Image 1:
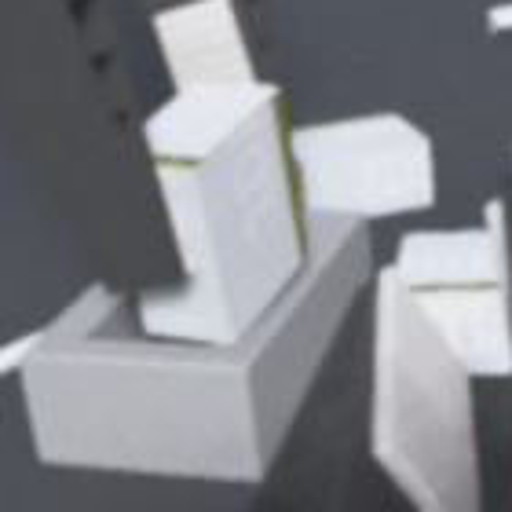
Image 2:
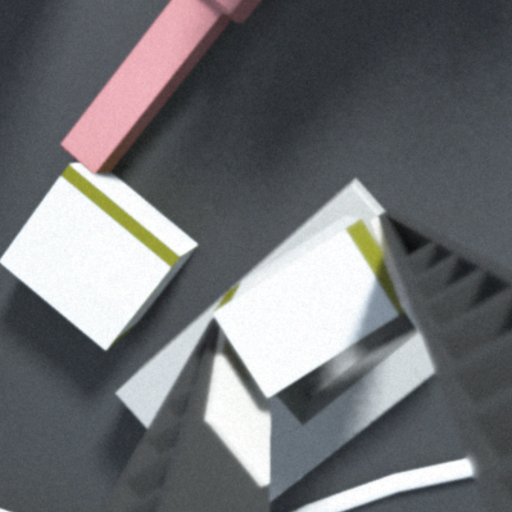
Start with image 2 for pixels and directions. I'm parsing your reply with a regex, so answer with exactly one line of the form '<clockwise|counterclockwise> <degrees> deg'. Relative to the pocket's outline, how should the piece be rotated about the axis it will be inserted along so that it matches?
counterclockwise 9 deg
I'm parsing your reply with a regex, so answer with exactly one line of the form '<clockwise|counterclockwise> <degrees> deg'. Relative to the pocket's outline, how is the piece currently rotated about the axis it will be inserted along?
clockwise 9 deg
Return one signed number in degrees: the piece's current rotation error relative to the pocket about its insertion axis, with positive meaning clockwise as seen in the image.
9
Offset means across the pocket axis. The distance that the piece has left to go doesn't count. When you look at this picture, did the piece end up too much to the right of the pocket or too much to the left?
left
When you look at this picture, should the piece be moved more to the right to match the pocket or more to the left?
right
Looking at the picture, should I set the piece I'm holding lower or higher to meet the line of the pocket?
lower
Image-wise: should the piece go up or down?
Down
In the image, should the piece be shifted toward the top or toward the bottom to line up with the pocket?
Toward the bottom
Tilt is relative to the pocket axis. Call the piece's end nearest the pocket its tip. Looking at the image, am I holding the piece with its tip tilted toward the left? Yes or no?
Yes
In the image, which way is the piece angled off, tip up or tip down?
Tip down
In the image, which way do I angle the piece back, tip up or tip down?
Tip up
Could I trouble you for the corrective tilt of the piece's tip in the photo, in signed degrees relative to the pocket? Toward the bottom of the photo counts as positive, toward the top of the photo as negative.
-6°
